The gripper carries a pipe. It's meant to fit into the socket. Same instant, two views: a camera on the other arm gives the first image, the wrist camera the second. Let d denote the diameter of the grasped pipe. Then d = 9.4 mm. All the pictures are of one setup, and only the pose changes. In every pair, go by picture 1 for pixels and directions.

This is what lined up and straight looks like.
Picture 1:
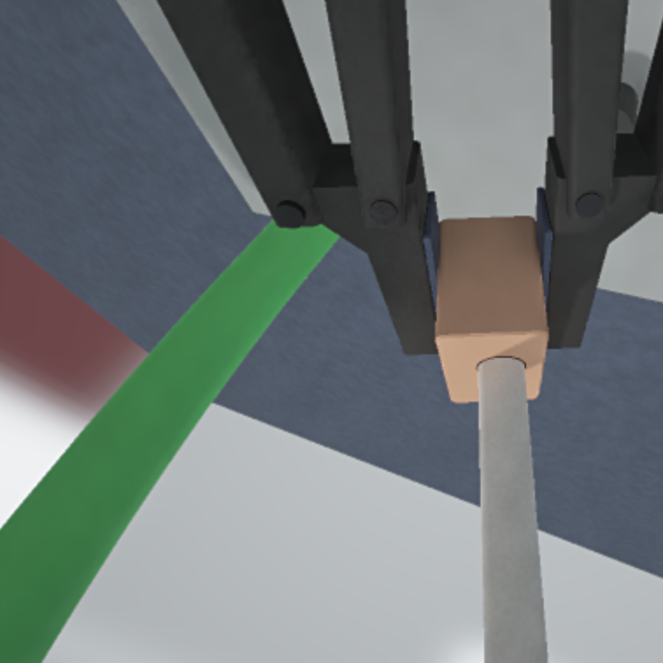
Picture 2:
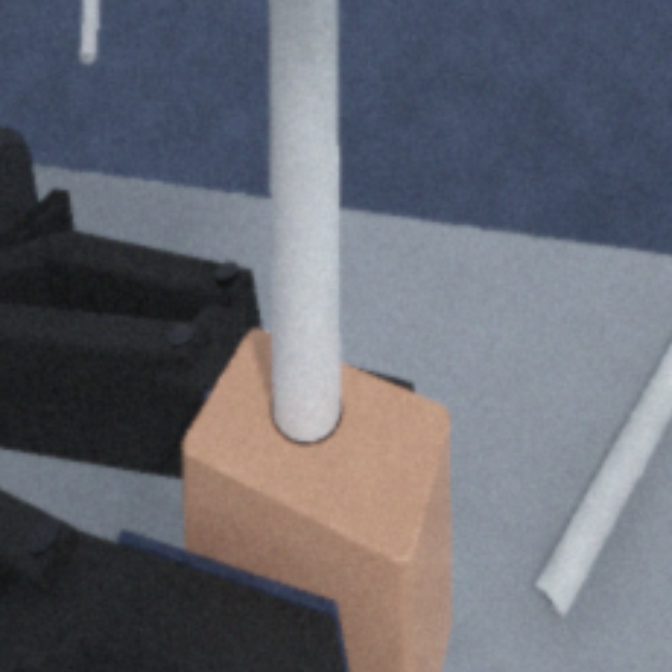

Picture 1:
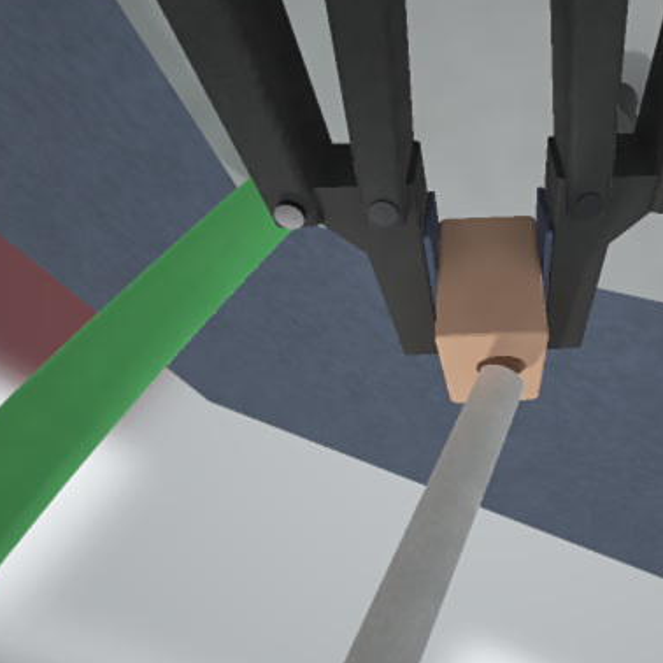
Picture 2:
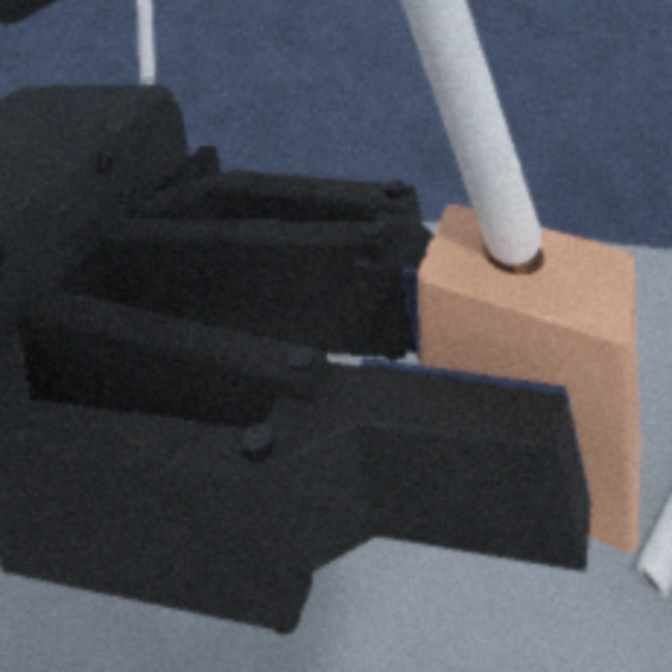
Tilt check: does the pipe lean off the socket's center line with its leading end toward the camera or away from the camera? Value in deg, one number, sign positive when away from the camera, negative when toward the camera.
11
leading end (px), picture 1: (501, 379)
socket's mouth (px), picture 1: (501, 367)
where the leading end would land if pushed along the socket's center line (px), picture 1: (501, 367)

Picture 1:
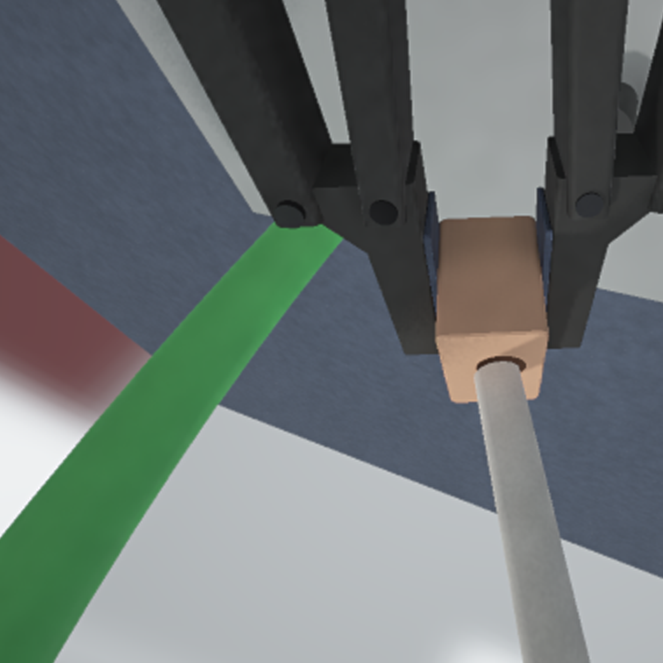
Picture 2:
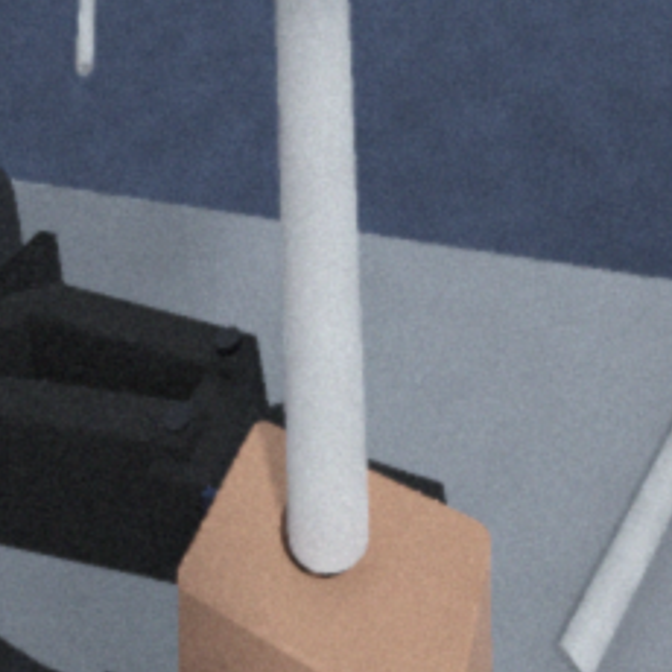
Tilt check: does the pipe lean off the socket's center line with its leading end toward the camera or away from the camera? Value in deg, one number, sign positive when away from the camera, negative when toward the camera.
5
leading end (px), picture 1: (496, 374)
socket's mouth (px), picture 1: (501, 367)
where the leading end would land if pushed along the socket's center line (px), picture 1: (496, 370)

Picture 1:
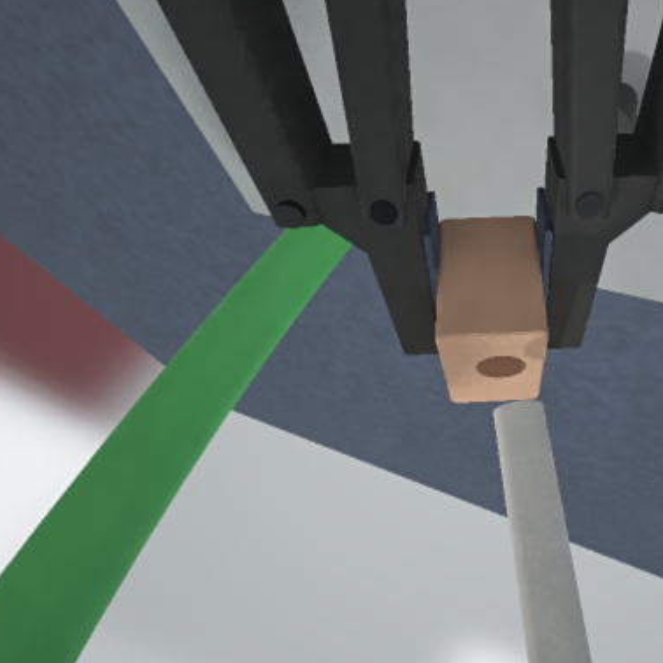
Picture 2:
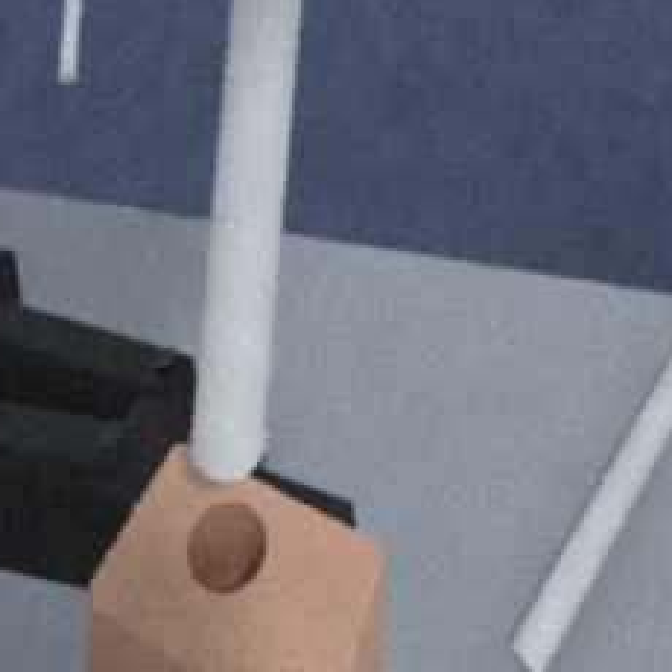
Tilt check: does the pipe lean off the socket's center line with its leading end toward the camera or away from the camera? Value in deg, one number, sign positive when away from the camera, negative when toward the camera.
-4
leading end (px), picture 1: (518, 408)
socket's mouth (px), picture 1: (501, 367)
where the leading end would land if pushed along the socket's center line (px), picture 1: (515, 363)

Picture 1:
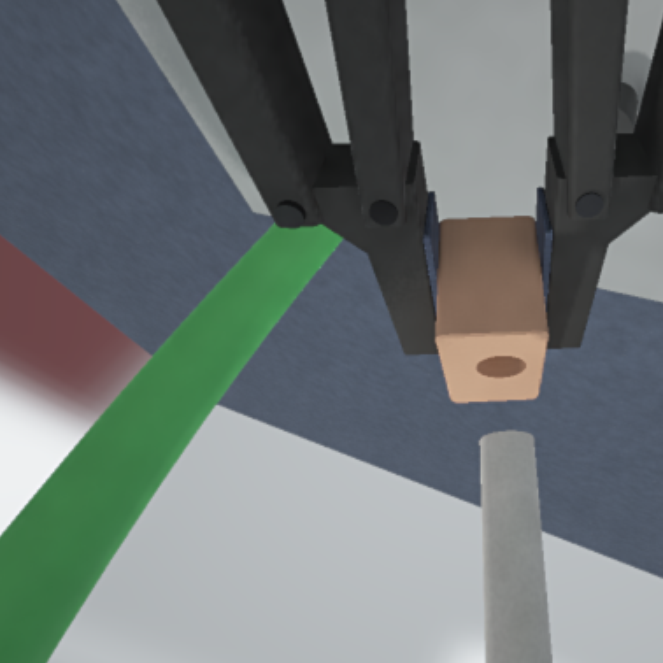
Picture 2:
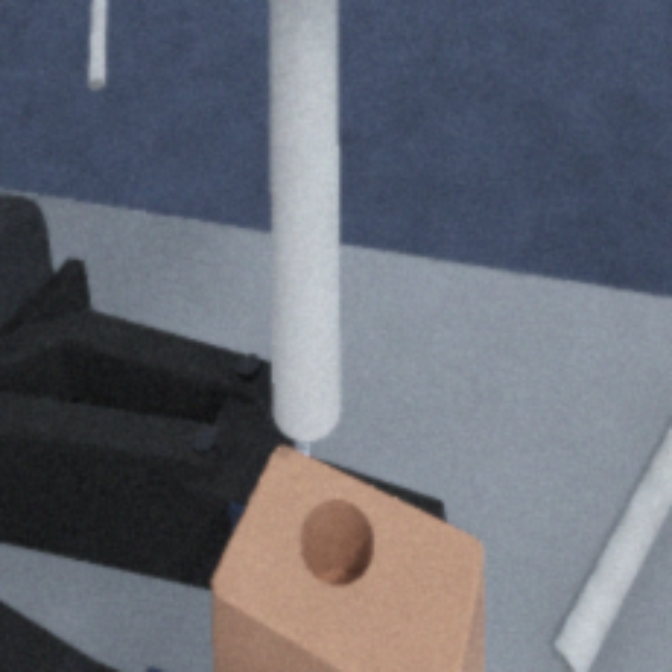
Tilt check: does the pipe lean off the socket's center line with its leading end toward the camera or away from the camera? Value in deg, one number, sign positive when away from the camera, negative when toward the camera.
0
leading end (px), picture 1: (506, 439)
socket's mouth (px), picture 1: (501, 367)
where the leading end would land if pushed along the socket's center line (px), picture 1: (502, 356)
